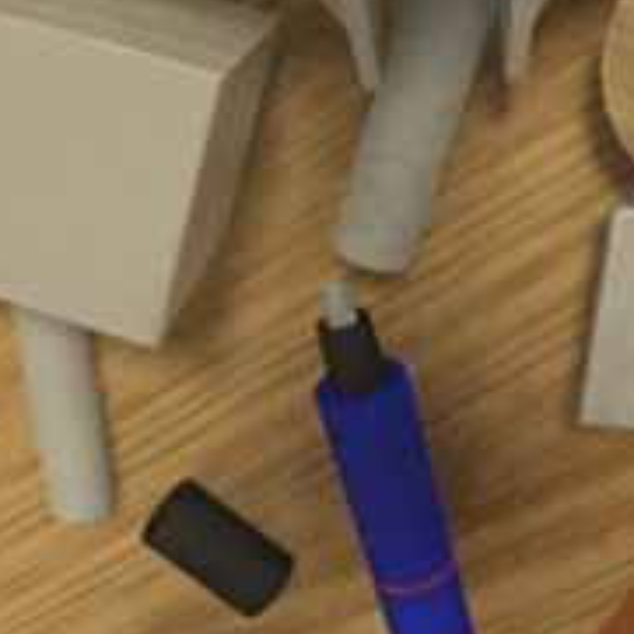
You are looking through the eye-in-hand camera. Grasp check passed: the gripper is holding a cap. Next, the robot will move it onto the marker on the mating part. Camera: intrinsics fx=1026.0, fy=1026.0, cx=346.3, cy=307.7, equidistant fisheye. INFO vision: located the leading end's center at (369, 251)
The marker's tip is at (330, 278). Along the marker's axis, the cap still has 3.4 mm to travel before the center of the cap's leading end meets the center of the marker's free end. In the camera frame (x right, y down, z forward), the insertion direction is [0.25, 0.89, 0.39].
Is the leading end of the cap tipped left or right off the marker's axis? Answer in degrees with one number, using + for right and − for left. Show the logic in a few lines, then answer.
Leading end at (369, 251)
30 mm back along its center line: (424, 83)
If it were straight, that would be at (323, 78)
The difference has a component of 95.0 px right
At about 6.42 px/mm, that's 95.0 / 6.42 = 14.8 mm
Its tail end leans asin(14.8 / 30) = 30° that way, so its leading end points left
So: -30
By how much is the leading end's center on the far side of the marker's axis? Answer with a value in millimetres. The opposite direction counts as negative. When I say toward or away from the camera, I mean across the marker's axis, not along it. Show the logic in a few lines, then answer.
Leading end at (369, 251), marker at (330, 278)
Gap along the axis ≈ 3.4 mm
Pushed straight on, it lands at (374, 270)
Its miss has a component of 3.5 px closer to the camera
Scale that way ≈ 2.17 px/mm
Offset = 3.5 / 2.17 = 1.6 mm
So: -1.6
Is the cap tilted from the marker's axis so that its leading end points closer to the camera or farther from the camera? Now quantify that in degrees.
8 degrees farther
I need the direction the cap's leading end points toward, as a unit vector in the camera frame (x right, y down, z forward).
[-0.27, 0.84, 0.46]
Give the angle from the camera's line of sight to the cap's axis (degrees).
66
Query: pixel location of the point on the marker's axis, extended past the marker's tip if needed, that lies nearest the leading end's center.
(325, 260)
